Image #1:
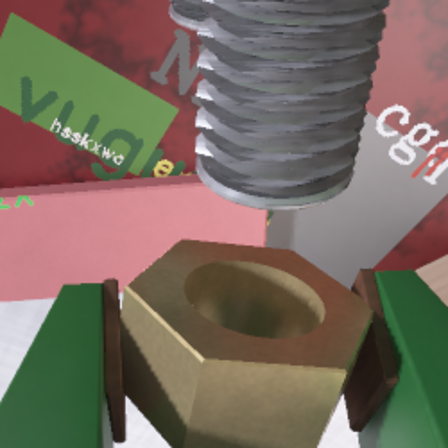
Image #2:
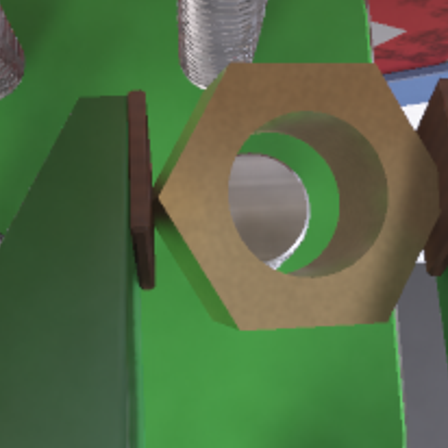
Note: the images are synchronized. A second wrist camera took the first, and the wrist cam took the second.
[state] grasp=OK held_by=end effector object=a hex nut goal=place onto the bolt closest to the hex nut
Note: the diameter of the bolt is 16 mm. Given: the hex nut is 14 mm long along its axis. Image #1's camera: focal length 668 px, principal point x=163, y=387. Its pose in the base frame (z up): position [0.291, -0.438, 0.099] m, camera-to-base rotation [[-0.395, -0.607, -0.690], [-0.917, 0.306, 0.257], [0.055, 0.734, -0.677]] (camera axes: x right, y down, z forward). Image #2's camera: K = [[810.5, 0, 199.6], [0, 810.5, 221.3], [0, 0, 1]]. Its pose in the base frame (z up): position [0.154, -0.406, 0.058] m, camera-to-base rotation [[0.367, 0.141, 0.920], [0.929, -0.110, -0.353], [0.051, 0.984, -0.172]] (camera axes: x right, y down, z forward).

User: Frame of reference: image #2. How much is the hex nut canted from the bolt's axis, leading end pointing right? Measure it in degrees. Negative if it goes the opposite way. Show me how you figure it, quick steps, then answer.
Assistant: Leading end at x=271, y=203
10 mm back along its center line: x=298, y=196
If it were straight, that would be at x=282, y=184
The difference has a component of 15.9 px right
At about 9.85 px/mm, that's 15.9 / 9.85 = 1.6 mm
Its tail end leans asin(1.6 / 10) = 9° that way, so its leading end points left
=> -9
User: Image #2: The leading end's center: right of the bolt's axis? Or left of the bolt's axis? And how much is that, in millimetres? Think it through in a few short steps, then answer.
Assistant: Leading end at x=271, y=203, bolt at x=252, y=208
Gap along the axis ≈ 14.3 mm
Pushed straight on, it lands at x=259, y=224
Its miss has a component of 7.4 px right
Scale that way ≈ 7.62 px/mm
Offset = 7.4 / 7.62 = 1.0 mm
=> 1.0 mm right
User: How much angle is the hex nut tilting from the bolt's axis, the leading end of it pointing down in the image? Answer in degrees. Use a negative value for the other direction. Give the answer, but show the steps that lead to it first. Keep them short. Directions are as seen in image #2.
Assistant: Leading end at x=271, y=203
10 mm back along its center line: x=298, y=196
If it were straight, that would be at x=282, y=184
The difference has a component of 12.1 px down in the image
At about 9.66 px/mm, that's 12.1 / 9.66 = 1.3 mm
Its tail end leans asin(1.3 / 10) = 7° that way, so its leading end points up in the image
=> -7
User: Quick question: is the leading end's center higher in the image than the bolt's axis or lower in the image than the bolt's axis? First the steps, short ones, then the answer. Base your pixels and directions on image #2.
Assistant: Leading end at x=271, y=203, bolt at x=252, y=208
Gap along the axis ≈ 14.3 mm
Pushed straight on, it lands at x=259, y=224
Its miss has a component of 16.3 px down in the image
Scale that way ≈ 7.51 px/mm
Offset = 16.3 / 7.51 = 2.2 mm
=> Lower
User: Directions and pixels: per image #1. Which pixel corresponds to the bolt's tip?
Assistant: x=272, y=170
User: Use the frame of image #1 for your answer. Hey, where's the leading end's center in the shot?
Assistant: x=254, y=296
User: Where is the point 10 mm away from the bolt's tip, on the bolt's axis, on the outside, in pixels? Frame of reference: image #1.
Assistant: x=262, y=253
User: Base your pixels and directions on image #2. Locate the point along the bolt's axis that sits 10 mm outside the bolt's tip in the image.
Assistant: x=259, y=192
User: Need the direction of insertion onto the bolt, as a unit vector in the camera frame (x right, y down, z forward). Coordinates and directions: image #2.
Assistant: [-0.02, 0.17, 0.98]
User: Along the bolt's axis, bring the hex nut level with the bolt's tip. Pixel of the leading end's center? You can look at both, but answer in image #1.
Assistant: x=267, y=182
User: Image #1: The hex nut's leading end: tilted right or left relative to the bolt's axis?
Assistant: Right
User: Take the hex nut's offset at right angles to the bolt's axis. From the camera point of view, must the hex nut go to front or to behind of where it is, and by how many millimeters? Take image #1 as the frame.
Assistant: To behind, 2.3 mm
